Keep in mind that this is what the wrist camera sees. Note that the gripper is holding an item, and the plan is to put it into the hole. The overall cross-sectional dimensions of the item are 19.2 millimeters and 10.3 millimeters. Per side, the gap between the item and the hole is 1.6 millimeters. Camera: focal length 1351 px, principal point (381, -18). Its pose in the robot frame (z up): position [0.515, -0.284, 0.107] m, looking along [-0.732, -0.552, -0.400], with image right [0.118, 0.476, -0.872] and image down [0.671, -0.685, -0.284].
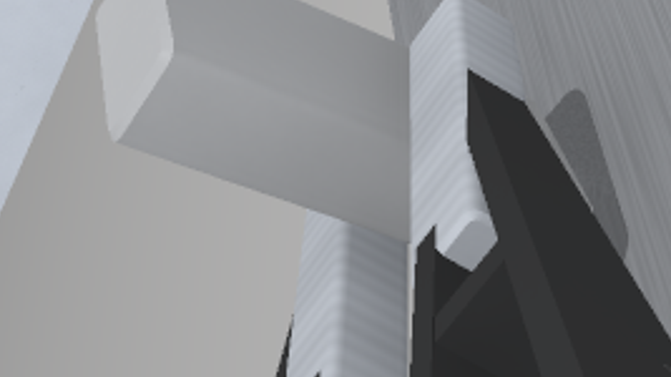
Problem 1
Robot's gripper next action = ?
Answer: Swing the item's back end 5° toward the bottom of the picture and 5° further from the camera, pivoting on its leading end. Roll it 12° clockwise, as seen from its back end. Shift the item 1.9 mm nearer to the camera. Then push it straight in.
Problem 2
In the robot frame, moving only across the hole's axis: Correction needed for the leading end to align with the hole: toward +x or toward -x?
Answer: +x
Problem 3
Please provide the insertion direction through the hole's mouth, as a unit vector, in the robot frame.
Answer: [0.00, 0.00, -1.00]
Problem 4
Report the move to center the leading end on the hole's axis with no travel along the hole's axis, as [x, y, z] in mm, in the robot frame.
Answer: [1.5, 1.2, 0.0]
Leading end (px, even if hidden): (537, 191)
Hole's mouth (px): (567, 201)
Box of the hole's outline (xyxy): [511, 77, 634, 333]
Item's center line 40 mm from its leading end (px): (192, 57)
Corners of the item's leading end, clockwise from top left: (534, 105), (595, 218), (540, 283), (486, 166)
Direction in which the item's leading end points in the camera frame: [0.81, 0.36, 0.47]
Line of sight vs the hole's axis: 56°
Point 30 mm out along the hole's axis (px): (299, 129)
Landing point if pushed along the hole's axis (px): (557, 196)
